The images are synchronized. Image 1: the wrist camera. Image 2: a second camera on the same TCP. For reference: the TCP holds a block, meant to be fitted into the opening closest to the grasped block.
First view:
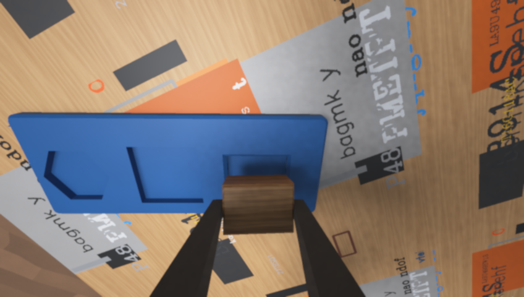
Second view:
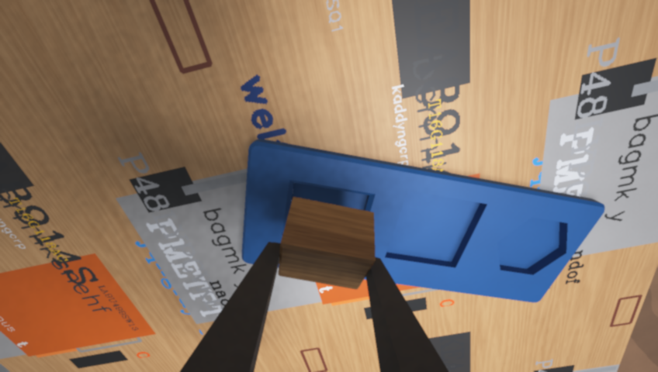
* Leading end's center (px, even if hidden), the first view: x=256, y=195
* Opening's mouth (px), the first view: x=256, y=177
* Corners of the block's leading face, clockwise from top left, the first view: x=229, y=177, x=283, y=176, x=283, y=212, x=229, y=214
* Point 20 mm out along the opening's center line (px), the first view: x=256, y=198
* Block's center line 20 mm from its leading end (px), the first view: x=258, y=207
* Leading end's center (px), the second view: x=329, y=220
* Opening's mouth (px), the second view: x=327, y=215
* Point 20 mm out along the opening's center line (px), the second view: x=327, y=241
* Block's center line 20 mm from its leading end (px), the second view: x=323, y=263
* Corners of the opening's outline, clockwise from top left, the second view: x=293, y=184, x=370, y=197, x=356, y=242, x=286, y=232
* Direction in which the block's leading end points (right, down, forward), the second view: [0.10, -0.70, 0.71]
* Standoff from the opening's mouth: 11.5 mm
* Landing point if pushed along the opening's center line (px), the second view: x=328, y=206
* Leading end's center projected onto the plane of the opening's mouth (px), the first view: x=256, y=183
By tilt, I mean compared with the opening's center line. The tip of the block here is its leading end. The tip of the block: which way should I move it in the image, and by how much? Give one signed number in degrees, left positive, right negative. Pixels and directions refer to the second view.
7°
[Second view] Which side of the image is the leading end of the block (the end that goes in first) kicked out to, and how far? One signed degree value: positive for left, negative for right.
-7°
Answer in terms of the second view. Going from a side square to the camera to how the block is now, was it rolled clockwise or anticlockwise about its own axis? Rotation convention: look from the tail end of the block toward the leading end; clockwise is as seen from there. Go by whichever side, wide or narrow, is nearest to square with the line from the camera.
Clockwise
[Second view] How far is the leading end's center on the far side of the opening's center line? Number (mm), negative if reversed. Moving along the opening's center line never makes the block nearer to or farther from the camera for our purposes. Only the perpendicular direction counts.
-4.4
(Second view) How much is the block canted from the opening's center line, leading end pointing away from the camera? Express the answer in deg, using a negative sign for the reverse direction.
-20
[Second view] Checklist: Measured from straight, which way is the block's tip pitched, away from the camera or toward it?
The tip is pitched 20° toward the camera.
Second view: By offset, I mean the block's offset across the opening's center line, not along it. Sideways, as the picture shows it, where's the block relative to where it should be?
Too far right
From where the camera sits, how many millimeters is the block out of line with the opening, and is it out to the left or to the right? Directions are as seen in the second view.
0.9 mm, to the right
